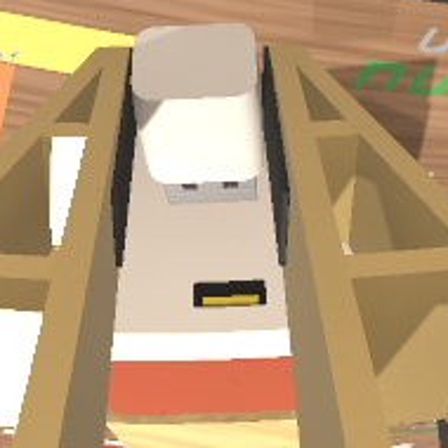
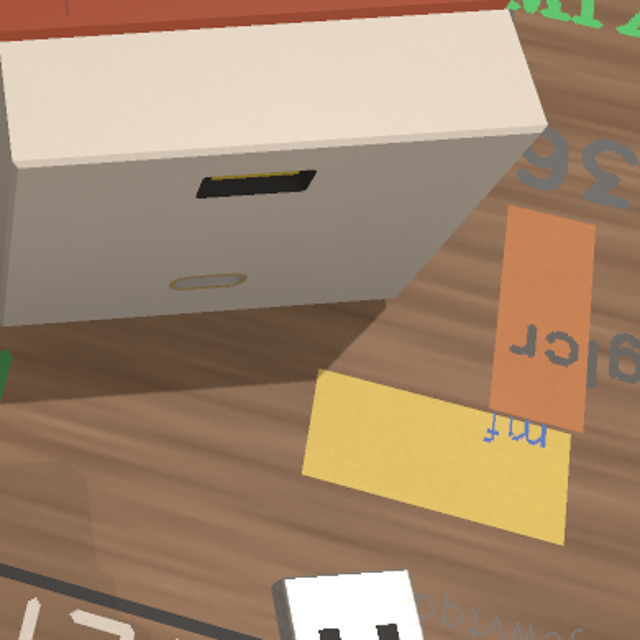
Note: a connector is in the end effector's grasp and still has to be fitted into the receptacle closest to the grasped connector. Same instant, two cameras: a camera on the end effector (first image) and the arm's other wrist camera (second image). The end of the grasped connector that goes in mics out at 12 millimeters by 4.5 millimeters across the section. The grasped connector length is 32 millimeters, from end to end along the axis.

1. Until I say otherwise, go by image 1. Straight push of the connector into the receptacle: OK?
Yes. It's lined up and straight, so slide it straight in.
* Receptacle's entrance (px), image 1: (229, 293)
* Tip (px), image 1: (212, 189)
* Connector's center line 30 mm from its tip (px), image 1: (195, 69)
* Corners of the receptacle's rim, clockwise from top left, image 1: (193, 282), (265, 279), (266, 305), (193, 308)
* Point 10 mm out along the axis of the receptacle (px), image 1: (226, 273)
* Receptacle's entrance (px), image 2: (255, 184)
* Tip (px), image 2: (338, 576)
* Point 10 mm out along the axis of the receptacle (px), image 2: (273, 267)
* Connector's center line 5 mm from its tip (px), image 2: (350, 631)
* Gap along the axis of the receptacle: 41.9 mm
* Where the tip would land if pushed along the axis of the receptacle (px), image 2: (255, 184)
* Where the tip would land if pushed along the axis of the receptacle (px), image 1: (229, 293)
